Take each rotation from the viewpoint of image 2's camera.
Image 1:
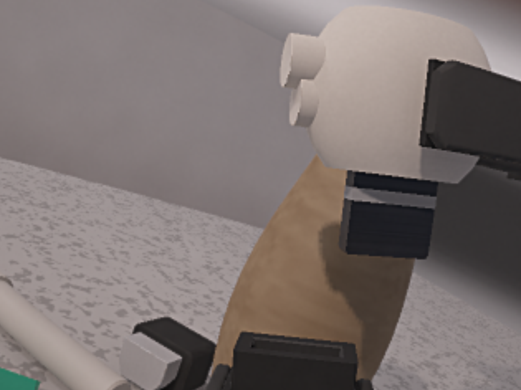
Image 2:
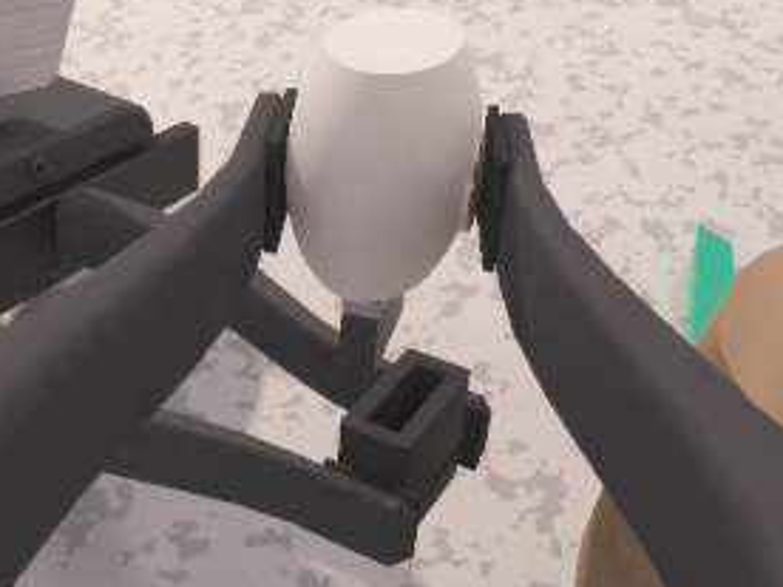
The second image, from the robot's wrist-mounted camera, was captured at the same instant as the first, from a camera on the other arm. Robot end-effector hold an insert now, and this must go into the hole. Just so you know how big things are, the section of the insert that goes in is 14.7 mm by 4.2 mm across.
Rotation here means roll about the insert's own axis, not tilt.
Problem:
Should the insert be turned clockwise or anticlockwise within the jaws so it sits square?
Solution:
Anticlockwise

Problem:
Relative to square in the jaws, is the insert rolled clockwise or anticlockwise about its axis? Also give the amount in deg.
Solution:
Clockwise, 12.5°
